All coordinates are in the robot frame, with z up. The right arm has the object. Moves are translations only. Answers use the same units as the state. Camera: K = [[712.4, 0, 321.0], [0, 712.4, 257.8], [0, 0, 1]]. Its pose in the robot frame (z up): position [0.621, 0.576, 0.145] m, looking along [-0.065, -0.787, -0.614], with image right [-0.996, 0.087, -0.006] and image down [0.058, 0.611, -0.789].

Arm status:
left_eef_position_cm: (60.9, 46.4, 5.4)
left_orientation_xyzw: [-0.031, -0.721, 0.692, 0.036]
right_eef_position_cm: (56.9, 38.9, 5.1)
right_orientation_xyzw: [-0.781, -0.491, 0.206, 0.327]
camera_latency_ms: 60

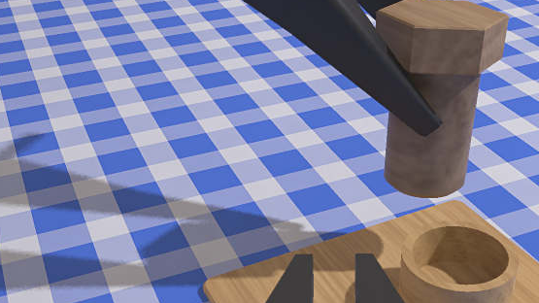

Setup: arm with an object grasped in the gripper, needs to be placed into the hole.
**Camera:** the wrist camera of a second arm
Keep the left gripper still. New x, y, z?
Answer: (60.9, 46.4, 5.4)
